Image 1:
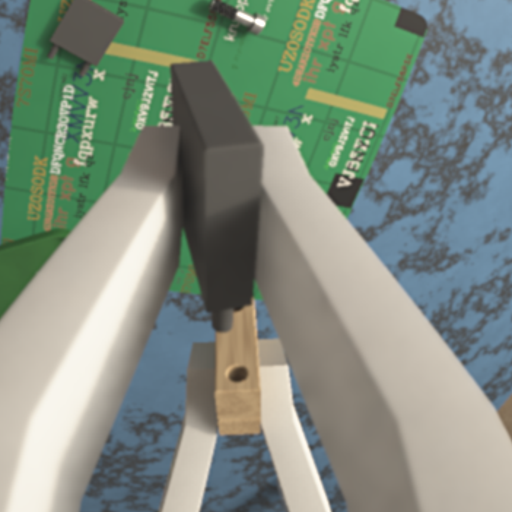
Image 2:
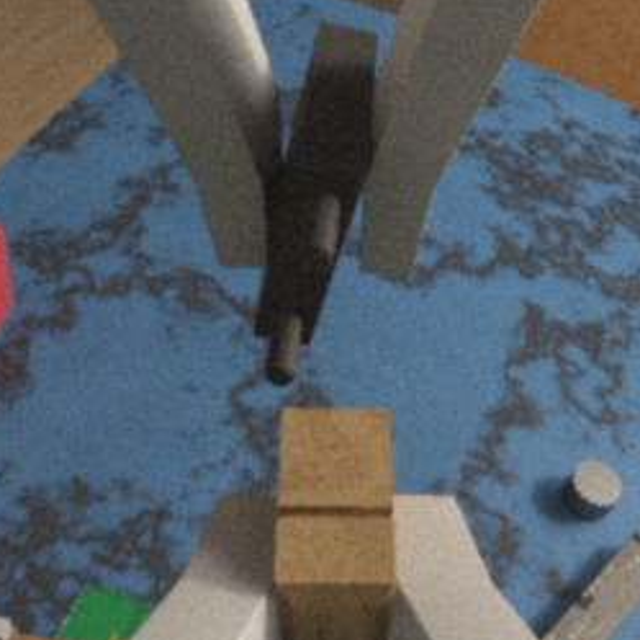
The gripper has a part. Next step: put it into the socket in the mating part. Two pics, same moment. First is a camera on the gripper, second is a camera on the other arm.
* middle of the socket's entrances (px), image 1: [236, 337]
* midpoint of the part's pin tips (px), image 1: [209, 286]
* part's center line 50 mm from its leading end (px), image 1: [209, 99]
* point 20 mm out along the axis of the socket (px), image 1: [233, 286]
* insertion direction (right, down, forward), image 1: [0.05, 0.85, 0.52]
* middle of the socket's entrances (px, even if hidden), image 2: [335, 499]
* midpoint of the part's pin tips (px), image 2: [295, 325]
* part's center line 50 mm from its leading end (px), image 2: [323, 116]
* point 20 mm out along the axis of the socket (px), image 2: [336, 381]
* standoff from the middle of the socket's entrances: 26 mm
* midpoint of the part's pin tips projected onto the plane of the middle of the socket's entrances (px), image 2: [289, 475]
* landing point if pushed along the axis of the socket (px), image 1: [215, 352]

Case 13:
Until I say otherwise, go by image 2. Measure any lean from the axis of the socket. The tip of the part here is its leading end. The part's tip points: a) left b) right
a

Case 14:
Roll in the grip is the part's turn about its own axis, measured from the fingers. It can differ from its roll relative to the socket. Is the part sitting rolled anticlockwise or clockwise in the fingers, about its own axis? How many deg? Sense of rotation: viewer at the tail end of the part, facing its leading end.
anticlockwise, 12.7°

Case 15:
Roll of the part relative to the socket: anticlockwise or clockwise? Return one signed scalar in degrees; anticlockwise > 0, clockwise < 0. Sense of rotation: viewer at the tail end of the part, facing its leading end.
12.7

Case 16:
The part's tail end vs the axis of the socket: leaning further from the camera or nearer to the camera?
nearer

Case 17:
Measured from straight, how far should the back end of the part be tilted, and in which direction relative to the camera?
3.4°, away from the camera

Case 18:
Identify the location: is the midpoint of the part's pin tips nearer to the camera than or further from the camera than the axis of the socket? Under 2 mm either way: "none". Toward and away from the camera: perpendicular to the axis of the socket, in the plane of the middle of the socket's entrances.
nearer

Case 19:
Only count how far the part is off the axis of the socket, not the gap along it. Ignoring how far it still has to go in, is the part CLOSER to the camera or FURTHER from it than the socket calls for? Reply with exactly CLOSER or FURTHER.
CLOSER

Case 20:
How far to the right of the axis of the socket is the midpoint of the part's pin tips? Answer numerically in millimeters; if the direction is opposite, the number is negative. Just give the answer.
-6
